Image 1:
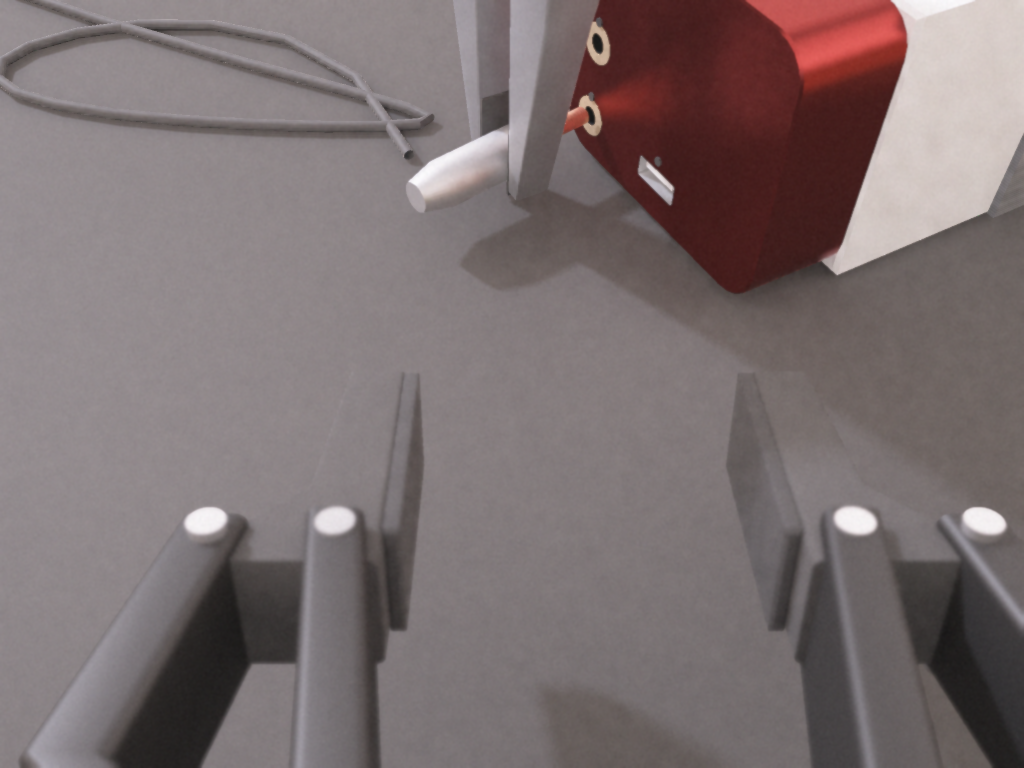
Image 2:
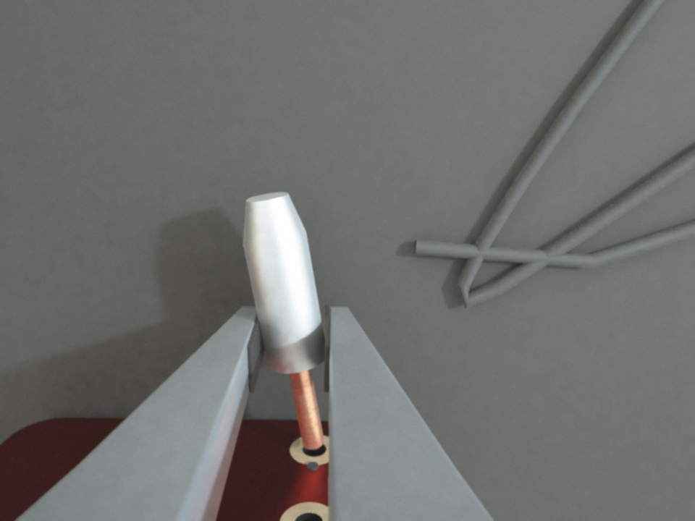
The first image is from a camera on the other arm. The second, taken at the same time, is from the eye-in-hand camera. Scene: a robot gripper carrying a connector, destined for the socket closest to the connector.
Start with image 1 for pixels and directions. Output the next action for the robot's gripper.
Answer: Tilt the connector's back end 7 deg up in the image and 7 deg away from the camera, pivoting on its tip. Shift the connector 0.7 mm down in the image and 0.6 mm away from the camera. Then push it straight in.
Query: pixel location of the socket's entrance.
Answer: (590, 115)
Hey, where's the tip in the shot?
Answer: (584, 114)
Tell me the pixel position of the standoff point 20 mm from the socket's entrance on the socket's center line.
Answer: (514, 140)
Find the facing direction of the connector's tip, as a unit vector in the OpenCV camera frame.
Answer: [0.77, -0.47, 0.43]
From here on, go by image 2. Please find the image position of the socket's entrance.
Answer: (314, 449)
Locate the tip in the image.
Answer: (313, 445)
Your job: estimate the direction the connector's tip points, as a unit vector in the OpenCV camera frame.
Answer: [0.14, 0.95, 0.28]
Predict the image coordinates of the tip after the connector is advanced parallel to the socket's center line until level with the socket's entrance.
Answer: (313, 452)
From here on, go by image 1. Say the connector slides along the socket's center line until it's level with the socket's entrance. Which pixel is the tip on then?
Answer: (590, 112)
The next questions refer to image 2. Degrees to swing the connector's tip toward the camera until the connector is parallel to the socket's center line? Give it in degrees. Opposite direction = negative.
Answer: -1
